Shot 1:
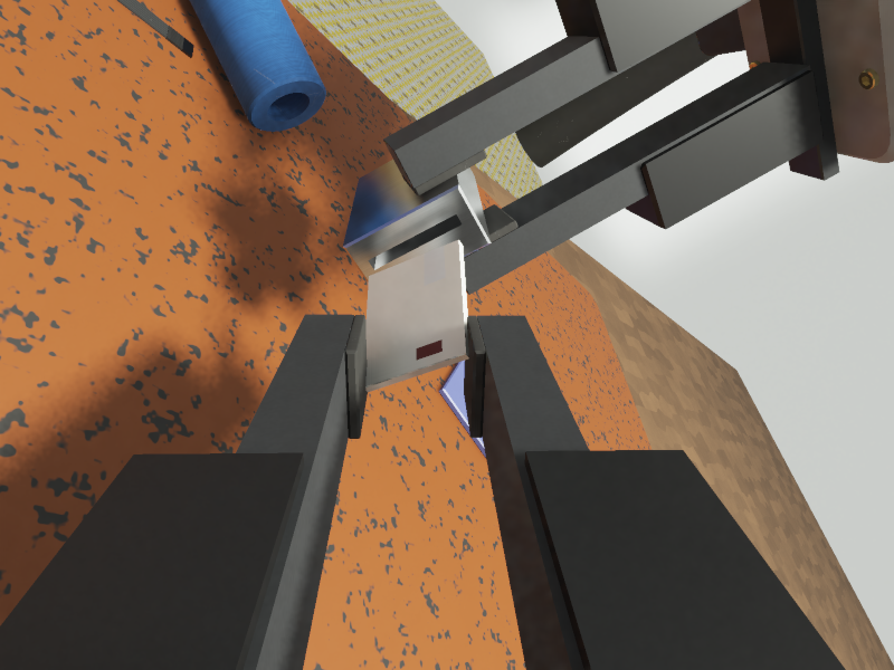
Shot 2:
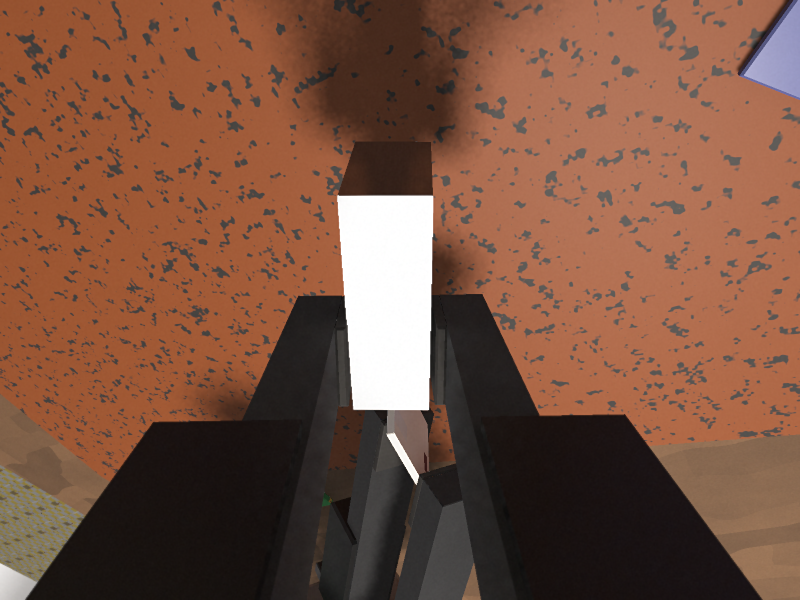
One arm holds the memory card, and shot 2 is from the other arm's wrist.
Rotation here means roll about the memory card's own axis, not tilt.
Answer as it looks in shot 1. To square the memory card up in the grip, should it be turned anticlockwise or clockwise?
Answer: Clockwise

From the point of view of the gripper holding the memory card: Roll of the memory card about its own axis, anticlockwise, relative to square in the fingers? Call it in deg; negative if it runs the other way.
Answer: 30.1
